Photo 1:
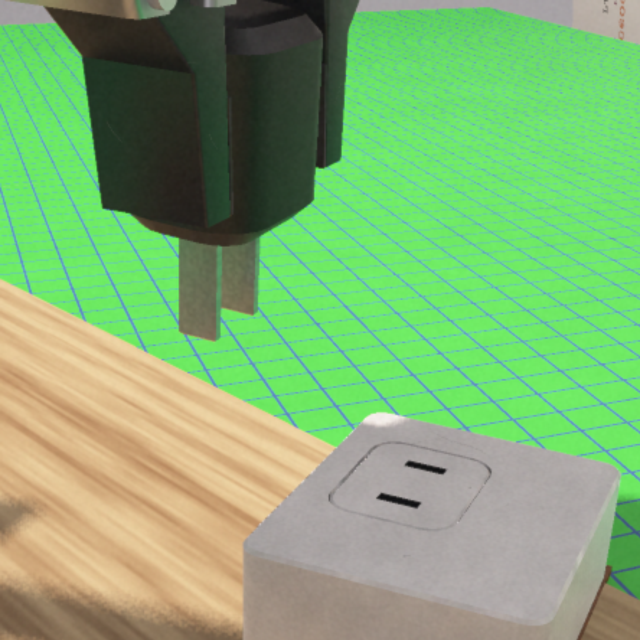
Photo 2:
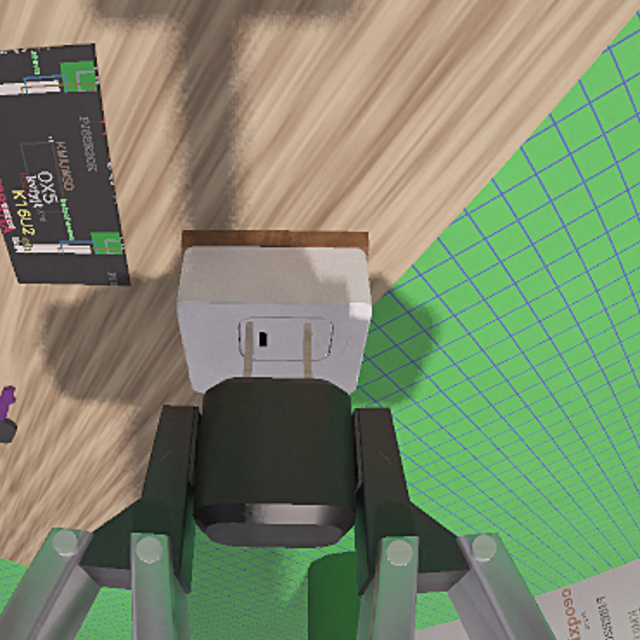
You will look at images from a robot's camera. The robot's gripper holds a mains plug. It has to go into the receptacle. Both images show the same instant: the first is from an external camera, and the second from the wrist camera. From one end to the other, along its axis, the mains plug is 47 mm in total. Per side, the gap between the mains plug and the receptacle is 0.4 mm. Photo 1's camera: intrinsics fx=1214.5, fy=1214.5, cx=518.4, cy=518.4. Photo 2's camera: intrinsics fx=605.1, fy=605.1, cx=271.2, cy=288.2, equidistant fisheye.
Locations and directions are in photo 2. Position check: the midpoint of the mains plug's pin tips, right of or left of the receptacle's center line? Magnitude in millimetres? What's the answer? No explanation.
left, 1.8 mm

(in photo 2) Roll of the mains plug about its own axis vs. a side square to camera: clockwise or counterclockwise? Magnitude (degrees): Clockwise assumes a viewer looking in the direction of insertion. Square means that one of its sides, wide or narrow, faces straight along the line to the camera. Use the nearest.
0°

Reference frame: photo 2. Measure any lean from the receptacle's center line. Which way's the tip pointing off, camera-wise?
Toward the camera.

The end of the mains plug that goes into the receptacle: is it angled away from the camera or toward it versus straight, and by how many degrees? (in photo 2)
Toward the camera, 2°

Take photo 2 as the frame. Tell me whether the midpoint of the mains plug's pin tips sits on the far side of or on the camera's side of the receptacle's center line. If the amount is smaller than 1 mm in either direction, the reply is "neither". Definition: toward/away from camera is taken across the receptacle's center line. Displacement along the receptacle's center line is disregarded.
camera's side

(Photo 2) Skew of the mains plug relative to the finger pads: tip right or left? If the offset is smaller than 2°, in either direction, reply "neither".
neither
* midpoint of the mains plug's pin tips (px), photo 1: (219, 323)
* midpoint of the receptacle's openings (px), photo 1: (412, 483)
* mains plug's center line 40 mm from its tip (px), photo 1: (223, 62)
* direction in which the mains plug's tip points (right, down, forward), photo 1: [-0.14, 0.85, 0.51]
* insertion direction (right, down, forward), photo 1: [-0.11, 0.86, 0.49]
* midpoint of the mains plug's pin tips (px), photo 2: (278, 329)
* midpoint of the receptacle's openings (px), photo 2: (285, 340)
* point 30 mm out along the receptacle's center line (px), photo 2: (285, 432)
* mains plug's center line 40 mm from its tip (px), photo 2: (274, 501)
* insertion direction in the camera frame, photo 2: [0.01, -0.75, 0.66]
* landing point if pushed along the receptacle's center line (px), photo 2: (279, 259)
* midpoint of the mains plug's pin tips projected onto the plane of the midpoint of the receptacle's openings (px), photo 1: (221, 444)
